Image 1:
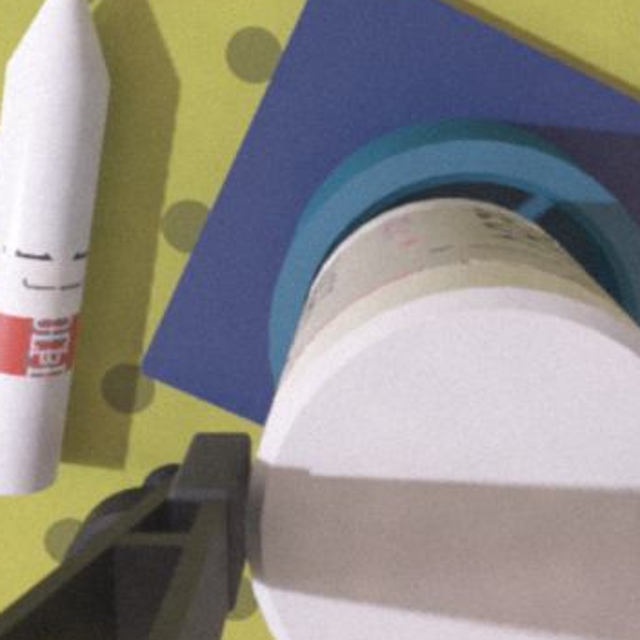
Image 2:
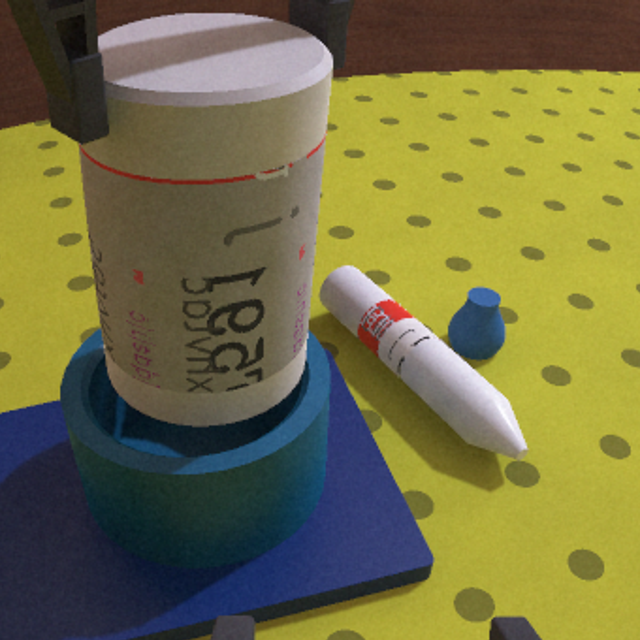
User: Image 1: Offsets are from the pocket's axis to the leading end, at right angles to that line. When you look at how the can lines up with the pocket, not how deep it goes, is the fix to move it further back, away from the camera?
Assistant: Yes
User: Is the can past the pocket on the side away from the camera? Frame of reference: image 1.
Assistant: No
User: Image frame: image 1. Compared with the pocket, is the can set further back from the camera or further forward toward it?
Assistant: Further forward
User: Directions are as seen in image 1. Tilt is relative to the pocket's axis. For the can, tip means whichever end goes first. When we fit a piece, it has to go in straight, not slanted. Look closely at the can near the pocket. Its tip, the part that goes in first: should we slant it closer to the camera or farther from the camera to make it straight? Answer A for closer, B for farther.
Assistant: A
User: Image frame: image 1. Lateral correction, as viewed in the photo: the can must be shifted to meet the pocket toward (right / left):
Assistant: Right
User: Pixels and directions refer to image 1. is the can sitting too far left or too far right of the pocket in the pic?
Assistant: too far left
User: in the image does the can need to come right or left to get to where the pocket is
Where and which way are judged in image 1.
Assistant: right
